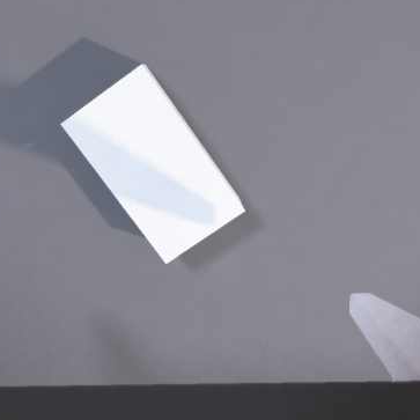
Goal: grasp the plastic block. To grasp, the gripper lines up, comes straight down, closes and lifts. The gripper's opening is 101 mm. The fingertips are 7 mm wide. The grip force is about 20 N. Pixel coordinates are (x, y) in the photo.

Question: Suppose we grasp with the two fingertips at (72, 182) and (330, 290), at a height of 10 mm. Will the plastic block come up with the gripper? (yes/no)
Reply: no
